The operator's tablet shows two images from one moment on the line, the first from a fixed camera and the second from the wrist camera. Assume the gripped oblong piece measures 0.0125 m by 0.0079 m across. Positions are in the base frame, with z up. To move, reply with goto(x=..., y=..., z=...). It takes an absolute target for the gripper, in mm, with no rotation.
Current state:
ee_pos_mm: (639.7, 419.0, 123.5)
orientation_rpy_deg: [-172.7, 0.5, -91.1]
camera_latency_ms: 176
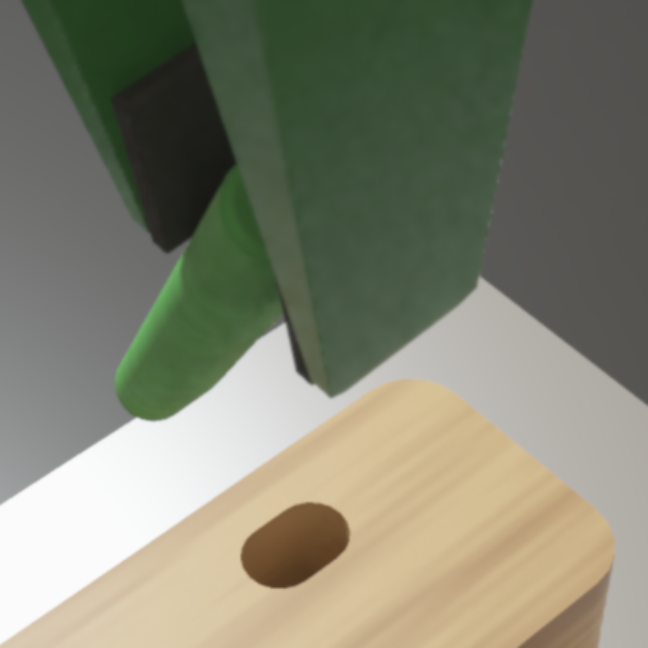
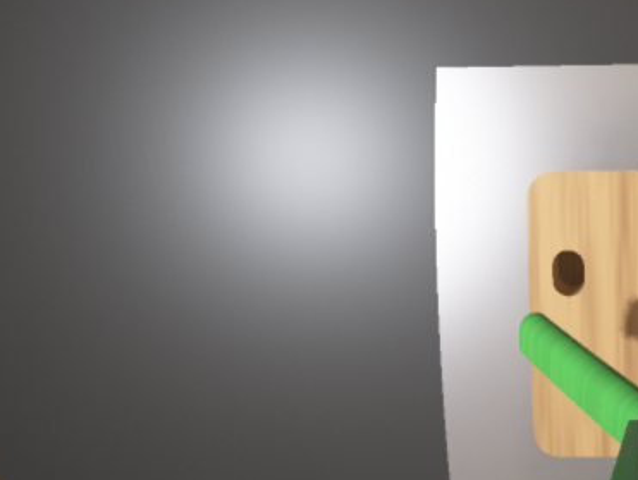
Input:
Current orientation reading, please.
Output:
[-172.7, 0.5, -91.1]

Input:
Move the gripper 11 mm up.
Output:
goto(x=639.7, y=419.0, z=134.5)
